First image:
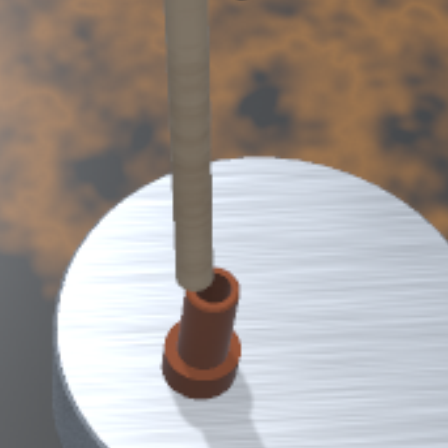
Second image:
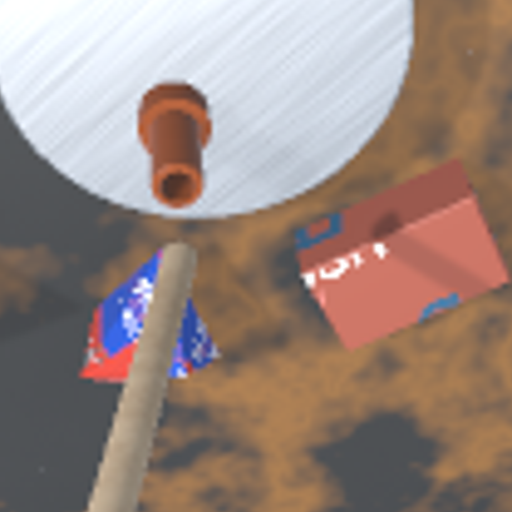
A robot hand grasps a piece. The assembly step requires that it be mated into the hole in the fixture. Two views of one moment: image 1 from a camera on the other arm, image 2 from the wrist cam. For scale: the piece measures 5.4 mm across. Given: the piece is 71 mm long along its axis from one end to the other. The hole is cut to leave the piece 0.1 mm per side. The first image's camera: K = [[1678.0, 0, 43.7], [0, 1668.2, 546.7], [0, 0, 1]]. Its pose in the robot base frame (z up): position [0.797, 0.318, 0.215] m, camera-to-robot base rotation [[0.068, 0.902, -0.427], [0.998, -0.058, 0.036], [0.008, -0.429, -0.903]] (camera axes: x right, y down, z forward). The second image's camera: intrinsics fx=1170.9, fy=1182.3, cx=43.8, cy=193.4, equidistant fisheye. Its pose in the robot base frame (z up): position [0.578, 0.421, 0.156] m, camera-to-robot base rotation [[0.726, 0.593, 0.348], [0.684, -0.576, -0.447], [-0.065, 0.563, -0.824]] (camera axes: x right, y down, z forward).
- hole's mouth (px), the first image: (213, 287)
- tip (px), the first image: (194, 277)
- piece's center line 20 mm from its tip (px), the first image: (191, 175)
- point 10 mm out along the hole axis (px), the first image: (219, 249)
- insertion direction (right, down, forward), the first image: [-0.01, 0.43, 0.90]
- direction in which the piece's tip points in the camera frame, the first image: [0.10, 0.56, 0.82]
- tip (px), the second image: (179, 257)
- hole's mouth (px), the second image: (177, 187)
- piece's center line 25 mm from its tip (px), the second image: (152, 361)
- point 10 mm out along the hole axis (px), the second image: (179, 225)
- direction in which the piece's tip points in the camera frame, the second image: [0.24, -0.51, 0.82]
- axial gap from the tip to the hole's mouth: 9.6 mm
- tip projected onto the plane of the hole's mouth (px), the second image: (178, 219)
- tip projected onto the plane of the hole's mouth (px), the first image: (188, 314)

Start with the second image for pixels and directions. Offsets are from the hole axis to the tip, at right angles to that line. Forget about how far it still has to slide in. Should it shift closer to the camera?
Yes

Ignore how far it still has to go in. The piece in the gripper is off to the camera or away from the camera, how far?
Away from the camera, 6.1 mm.

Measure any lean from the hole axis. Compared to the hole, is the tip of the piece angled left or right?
Right.

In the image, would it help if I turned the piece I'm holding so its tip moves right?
No

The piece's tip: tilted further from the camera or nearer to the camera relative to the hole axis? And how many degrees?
3.5° further

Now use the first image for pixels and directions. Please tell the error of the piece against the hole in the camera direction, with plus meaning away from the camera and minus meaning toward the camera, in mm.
-5.4 mm
